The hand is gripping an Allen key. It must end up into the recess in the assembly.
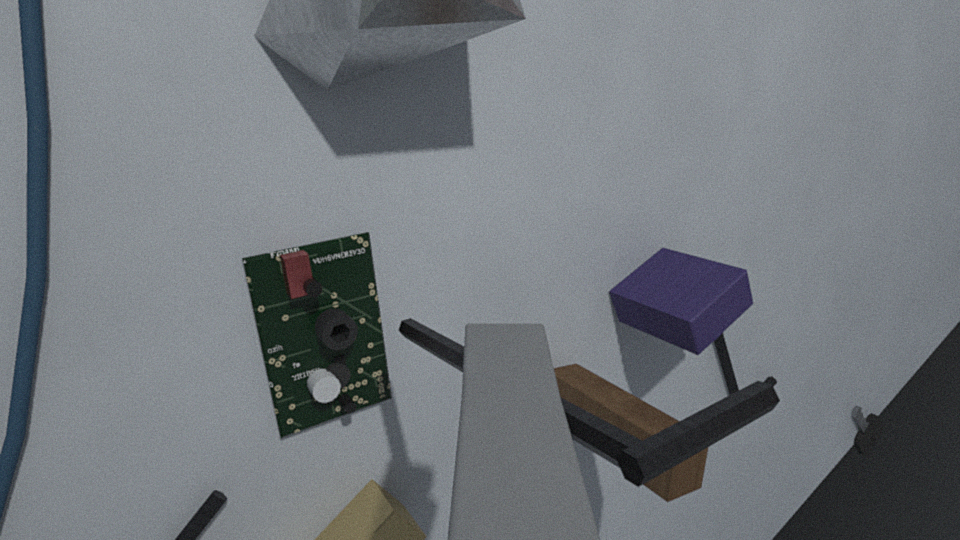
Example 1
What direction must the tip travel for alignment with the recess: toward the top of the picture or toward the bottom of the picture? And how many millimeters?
6.4 mm down
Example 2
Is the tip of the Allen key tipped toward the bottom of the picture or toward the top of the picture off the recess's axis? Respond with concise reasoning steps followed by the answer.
Tip at (406, 327)
50 mm back along its center line: (522, 392)
If it were straight, that would be at (523, 415)
The difference has a component of 22.1 px toward the top of the picture
At about 4.97 px/mm, that's 22.1 / 4.97 = 4.4 mm
Its rear end leans asin(4.4 / 50) = 5° that way, so its tip points toward the bottom of the picture
Answer: Down
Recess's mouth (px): (340, 333)
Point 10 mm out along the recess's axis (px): (353, 345)
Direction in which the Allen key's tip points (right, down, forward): [-0.52, -0.15, 0.84]
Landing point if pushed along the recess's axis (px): (376, 304)
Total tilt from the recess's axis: 5°
